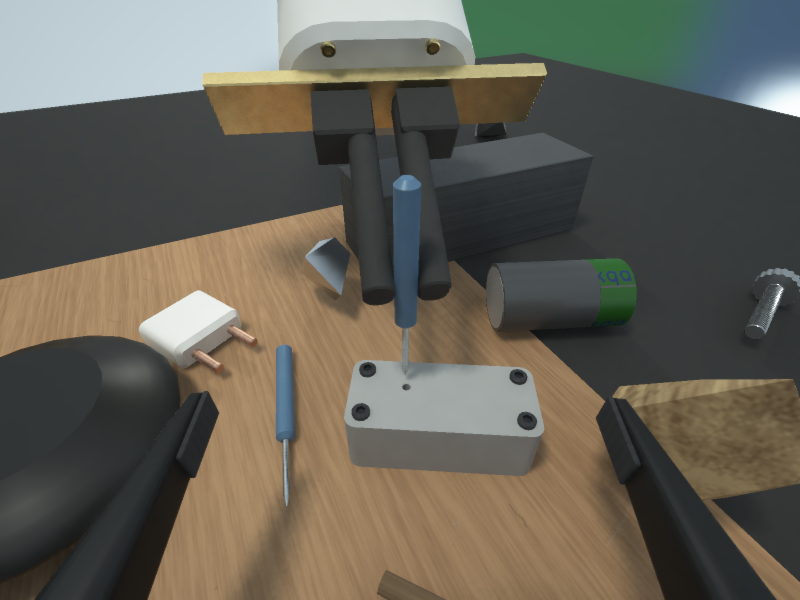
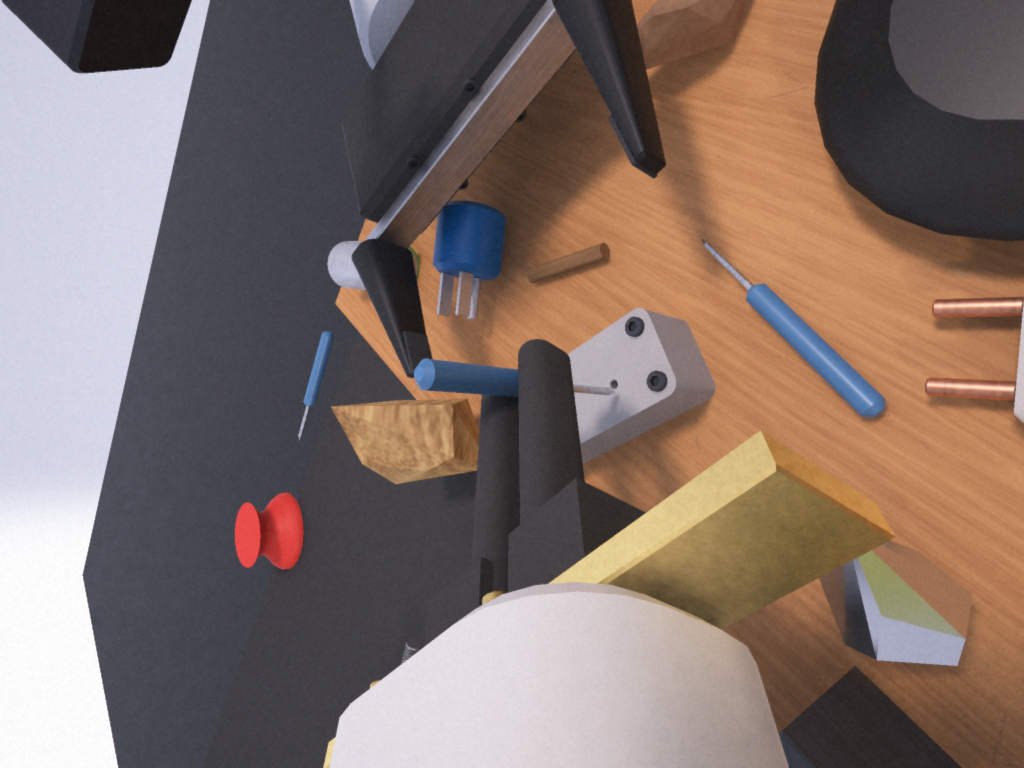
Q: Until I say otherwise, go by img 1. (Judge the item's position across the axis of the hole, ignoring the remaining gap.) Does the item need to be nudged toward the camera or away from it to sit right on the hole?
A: Toward it
